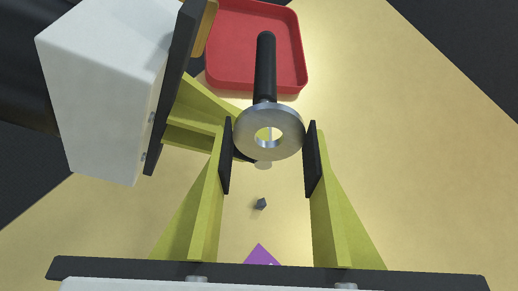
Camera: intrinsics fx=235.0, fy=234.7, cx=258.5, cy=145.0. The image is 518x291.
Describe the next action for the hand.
Tilt the held collar's tail end 7° farther from the camera, pivoting on its leading end. Shift the held collar 3 mm left and 33 mm farther from the camera. Then slide it straight on.

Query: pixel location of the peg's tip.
(263, 165)

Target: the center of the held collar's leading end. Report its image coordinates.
(268, 131)

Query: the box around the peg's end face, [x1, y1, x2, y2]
[254, 160, 272, 169]

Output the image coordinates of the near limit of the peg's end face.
(263, 160)

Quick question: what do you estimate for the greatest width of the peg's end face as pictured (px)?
18 px

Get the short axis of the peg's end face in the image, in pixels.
10 px

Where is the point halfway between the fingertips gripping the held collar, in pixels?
(269, 133)

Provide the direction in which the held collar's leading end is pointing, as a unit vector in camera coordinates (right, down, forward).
[0.02, -0.72, 0.69]

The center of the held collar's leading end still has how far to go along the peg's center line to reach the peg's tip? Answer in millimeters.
2 mm

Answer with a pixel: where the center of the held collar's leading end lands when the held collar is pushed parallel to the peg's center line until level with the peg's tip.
(268, 127)
